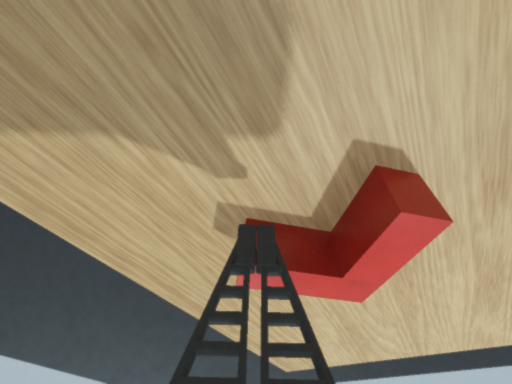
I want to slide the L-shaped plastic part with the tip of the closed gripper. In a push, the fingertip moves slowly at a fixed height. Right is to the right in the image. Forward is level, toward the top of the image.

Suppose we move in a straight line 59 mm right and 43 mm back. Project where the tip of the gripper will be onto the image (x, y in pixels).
(357, 278)

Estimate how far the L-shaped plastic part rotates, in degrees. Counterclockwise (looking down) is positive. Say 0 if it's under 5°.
0

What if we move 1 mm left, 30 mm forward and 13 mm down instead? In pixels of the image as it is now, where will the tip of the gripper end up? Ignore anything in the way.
(254, 162)

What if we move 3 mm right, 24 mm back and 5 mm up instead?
(261, 266)

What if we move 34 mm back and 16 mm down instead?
(256, 244)
